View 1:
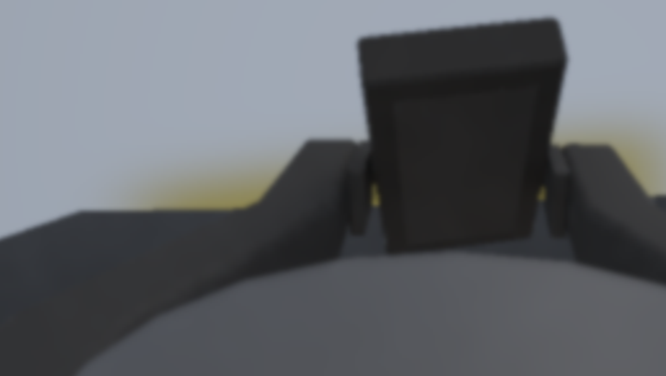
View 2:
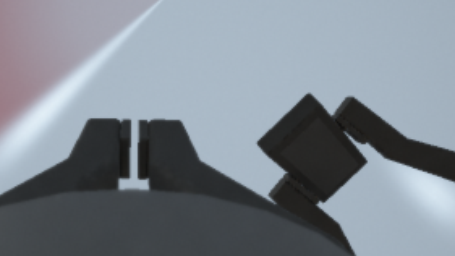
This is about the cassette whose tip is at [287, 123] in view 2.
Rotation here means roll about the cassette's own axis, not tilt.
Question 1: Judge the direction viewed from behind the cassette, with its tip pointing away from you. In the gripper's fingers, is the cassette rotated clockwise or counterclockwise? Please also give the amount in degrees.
counterclockwise, 9.1°
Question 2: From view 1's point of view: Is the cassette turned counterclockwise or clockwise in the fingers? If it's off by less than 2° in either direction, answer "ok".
counterclockwise
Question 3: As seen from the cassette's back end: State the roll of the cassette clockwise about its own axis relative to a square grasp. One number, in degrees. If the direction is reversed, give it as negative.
-9.1
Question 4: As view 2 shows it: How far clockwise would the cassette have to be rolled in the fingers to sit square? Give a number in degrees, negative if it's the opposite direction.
-9.1
